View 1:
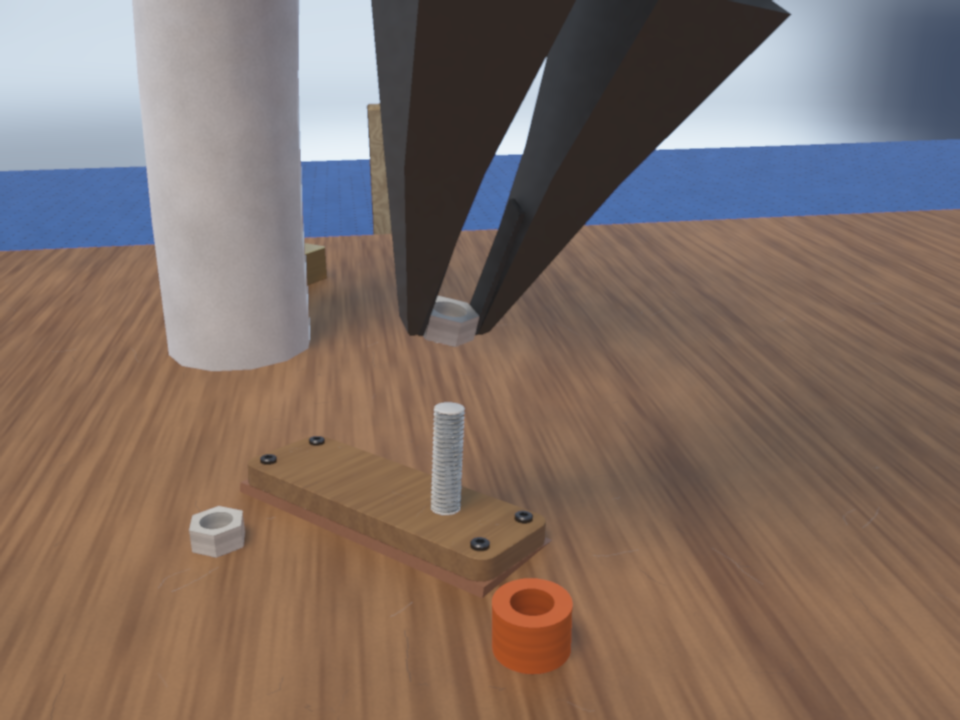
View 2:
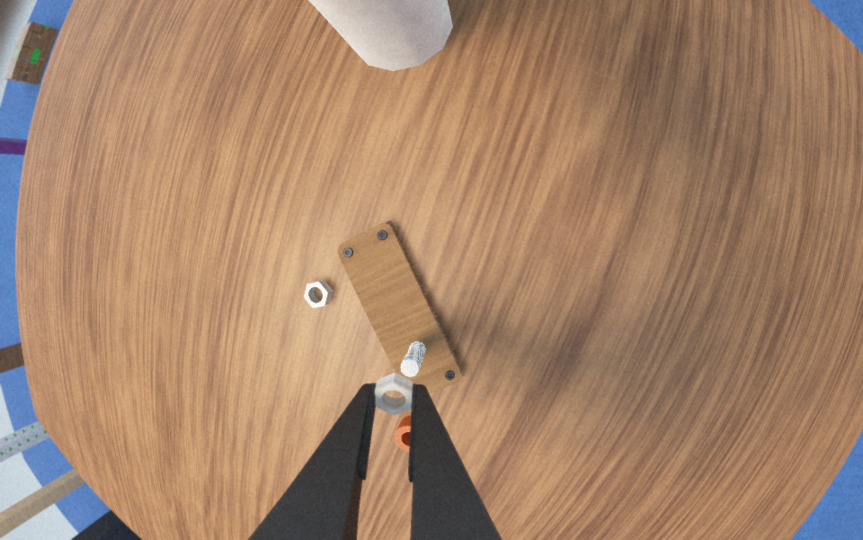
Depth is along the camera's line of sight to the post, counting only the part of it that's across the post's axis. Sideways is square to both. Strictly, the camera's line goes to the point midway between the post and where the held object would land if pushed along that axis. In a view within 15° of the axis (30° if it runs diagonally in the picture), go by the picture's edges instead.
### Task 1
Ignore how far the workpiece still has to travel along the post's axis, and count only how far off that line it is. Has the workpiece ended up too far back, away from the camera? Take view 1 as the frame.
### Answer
No
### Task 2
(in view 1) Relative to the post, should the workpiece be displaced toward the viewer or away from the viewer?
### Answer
Away from the viewer
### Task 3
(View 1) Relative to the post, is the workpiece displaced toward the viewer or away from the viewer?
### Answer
Toward the viewer
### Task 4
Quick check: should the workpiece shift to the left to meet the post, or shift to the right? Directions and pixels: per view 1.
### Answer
It should shift to the right.
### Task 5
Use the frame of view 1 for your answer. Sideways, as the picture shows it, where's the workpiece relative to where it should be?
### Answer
Too far left
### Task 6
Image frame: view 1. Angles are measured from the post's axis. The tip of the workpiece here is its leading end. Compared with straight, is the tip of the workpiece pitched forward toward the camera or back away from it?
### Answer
The tip is pitched back away from the camera.
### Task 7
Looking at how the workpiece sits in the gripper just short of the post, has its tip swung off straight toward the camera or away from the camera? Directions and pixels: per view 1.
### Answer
Its tip has swung 9° away from the camera.
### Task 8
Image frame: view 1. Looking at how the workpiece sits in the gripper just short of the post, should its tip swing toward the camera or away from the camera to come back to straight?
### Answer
Its tip should swing 9° toward the camera.
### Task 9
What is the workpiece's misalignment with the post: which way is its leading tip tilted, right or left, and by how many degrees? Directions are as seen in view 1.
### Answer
Left, 10 degrees
